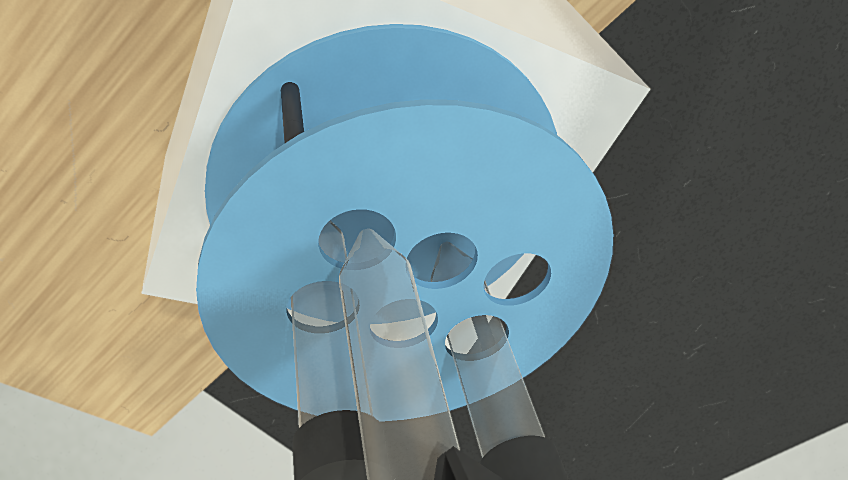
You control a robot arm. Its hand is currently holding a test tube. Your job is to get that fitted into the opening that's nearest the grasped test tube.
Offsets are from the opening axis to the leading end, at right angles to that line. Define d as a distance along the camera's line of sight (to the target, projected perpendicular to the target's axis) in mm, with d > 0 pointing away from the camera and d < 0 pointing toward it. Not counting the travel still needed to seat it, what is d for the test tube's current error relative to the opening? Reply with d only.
-2.7

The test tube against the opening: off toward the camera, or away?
toward the camera

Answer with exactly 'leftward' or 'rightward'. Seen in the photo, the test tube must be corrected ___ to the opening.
leftward

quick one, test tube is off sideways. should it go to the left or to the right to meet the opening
to the left
